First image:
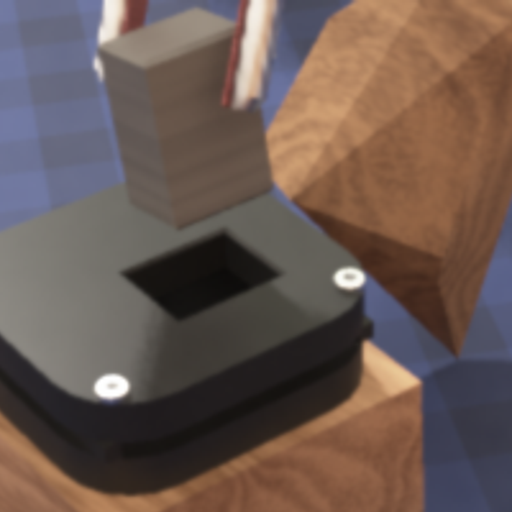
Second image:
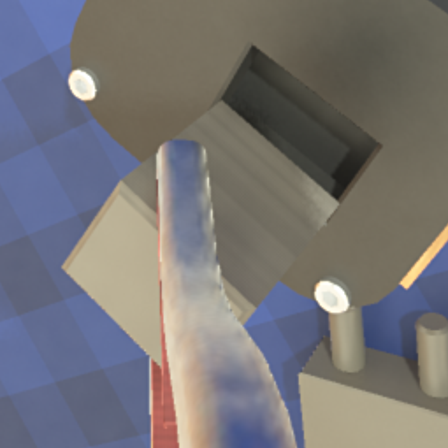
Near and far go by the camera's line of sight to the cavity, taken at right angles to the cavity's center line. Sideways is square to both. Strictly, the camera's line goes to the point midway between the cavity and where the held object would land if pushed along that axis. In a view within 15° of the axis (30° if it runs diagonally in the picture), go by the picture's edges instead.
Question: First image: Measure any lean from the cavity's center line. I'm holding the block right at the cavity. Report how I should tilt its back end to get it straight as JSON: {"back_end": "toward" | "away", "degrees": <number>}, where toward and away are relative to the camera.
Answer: {"back_end": "toward", "degrees": 9.1}
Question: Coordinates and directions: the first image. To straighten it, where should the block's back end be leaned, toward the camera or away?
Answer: It should be leaned toward the camera.
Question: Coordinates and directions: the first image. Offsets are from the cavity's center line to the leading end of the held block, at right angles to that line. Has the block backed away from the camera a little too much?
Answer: Yes
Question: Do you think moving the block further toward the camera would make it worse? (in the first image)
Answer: No
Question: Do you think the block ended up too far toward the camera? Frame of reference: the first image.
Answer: No
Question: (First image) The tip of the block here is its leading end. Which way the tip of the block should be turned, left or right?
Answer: It should be turned to the left.
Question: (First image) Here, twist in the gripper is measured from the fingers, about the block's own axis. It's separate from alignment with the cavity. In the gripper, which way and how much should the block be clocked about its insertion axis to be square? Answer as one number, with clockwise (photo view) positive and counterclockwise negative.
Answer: -26.9°
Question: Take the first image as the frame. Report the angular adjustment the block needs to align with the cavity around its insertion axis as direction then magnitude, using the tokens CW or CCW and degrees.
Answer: CCW 2.0
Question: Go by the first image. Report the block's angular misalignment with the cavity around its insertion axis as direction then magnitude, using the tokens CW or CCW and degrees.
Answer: CW 2.0
